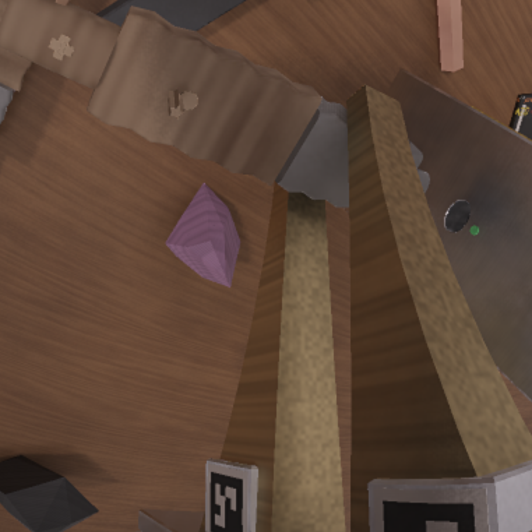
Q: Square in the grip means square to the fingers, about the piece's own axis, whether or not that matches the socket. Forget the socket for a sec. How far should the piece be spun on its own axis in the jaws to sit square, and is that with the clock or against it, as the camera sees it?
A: 31 degrees with the clock
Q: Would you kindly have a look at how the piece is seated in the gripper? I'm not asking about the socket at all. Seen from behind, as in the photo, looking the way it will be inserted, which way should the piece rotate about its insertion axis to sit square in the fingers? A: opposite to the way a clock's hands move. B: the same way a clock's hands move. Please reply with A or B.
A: B
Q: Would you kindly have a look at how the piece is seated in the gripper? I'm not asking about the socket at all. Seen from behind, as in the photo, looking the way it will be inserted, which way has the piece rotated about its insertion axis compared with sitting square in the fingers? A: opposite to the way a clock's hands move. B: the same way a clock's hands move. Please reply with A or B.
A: A
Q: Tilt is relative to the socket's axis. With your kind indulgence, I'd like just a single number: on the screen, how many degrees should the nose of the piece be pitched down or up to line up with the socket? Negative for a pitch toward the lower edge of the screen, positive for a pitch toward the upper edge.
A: +2°
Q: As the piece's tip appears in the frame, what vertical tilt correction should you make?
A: Tip tilted up
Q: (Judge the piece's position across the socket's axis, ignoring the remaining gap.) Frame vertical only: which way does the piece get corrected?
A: Toward the bottom
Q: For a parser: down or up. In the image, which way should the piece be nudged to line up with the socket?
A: down
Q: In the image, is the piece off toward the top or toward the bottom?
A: Top
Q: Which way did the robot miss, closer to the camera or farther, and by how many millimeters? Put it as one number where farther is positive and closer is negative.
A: +4 mm
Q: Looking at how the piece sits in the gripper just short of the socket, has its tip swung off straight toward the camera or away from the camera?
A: Its tip has swung 8° toward the camera.
